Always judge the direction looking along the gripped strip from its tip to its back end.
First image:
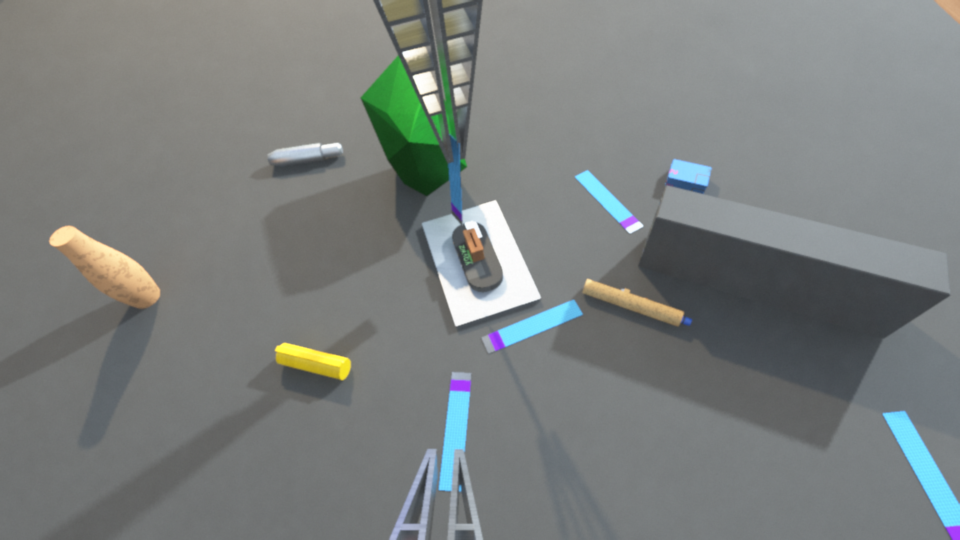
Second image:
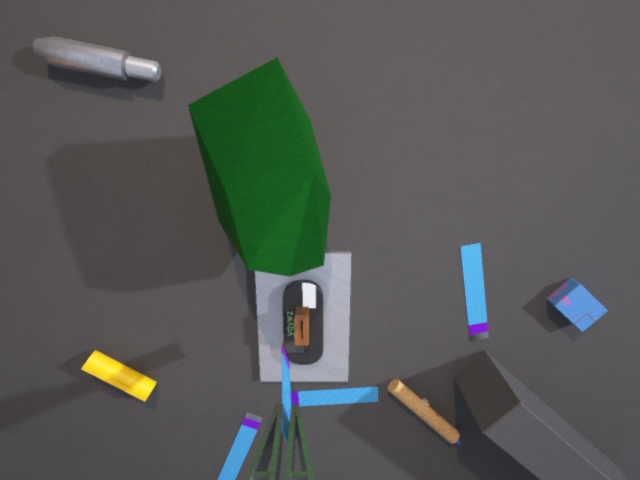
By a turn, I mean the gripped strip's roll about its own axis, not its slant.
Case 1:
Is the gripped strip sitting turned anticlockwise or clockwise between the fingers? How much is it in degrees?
17° clockwise
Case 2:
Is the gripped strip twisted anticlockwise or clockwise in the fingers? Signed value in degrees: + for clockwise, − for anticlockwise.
+17
